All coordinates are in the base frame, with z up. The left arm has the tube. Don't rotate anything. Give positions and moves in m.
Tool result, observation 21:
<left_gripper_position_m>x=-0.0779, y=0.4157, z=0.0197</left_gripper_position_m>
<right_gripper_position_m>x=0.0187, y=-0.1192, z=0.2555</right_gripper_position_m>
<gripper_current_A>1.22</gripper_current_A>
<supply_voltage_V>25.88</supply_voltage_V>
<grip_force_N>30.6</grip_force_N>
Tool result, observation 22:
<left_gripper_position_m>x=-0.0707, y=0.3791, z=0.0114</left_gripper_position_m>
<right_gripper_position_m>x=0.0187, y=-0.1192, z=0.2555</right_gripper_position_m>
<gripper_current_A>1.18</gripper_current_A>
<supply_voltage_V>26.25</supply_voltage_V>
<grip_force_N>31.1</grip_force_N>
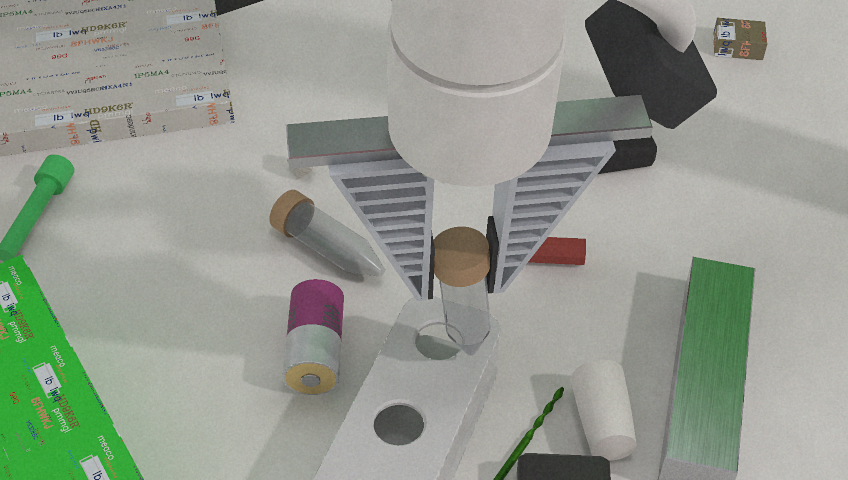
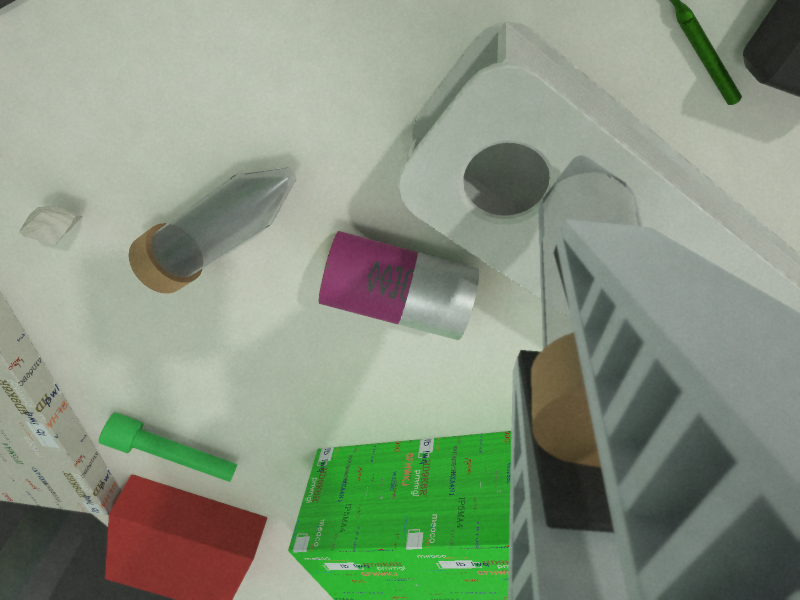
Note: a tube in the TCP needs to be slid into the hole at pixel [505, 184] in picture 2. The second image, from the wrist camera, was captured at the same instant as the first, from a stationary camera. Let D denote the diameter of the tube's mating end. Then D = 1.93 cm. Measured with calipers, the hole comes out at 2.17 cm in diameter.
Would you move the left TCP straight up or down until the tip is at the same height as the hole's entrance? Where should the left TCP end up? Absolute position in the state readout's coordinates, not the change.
x=-0.0707, y=0.3791, z=0.0038
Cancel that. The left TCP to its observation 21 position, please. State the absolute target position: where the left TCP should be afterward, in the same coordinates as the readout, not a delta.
x=-0.0779, y=0.4157, z=0.0197
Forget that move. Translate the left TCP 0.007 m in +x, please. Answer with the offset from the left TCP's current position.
x=0.0070, y=0.0000, z=0.0000
